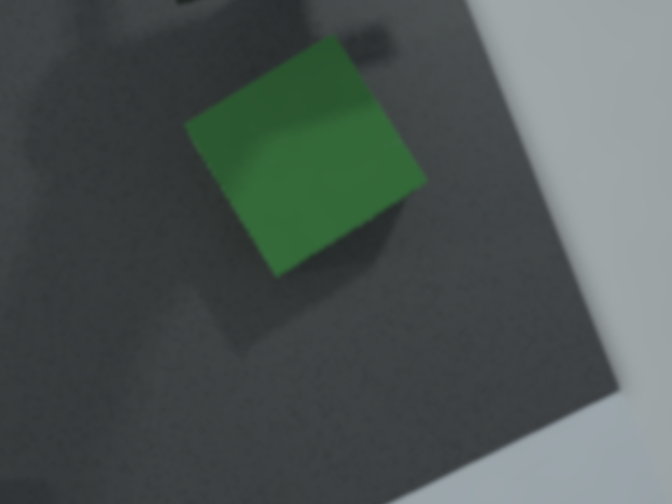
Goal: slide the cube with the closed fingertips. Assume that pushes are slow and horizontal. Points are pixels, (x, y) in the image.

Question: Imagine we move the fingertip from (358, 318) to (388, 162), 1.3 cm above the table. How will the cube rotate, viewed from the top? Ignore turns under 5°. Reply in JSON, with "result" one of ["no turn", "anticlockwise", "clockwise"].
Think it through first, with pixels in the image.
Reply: In the image, it goes mostly up.
The center of mass is at (303, 162). Projected to the push's height, it's at (302, 166).
The push's line passes right of the center of mass.
Pushing up, right of the center of mass, turns it counterclockwise.
Answer: {"result": "anticlockwise"}
